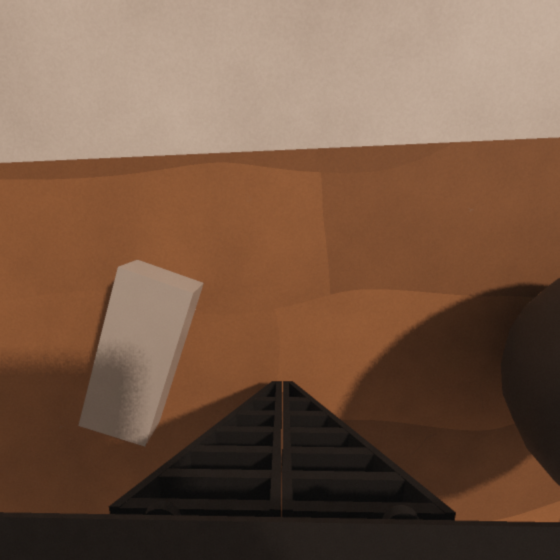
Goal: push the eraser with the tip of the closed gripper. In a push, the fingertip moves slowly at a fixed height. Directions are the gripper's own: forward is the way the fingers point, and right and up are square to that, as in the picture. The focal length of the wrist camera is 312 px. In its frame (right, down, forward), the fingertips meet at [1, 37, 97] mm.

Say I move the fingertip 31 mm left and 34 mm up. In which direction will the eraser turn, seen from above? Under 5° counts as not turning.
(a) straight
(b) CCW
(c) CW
b
